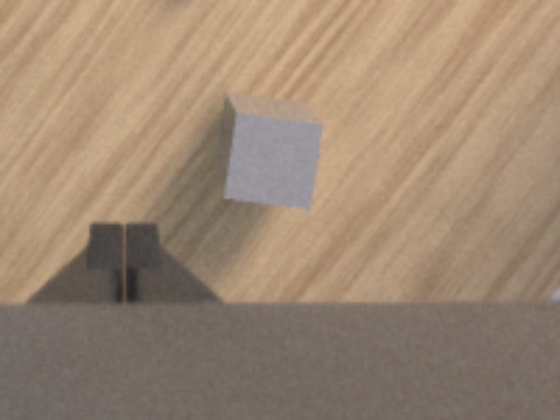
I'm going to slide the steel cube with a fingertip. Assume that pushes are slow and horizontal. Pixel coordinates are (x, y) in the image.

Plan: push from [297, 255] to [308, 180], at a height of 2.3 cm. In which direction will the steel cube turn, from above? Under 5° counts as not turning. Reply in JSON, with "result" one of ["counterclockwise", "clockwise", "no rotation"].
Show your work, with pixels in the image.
In the image, it goes mostly up.
The center of mass is at [266, 148]. Projected to the push's height, it's at [270, 155].
The push's line passes right of the center of mass.
Pushing up, right of the center of mass, turns it counterclockwise.
Answer: {"result": "counterclockwise"}
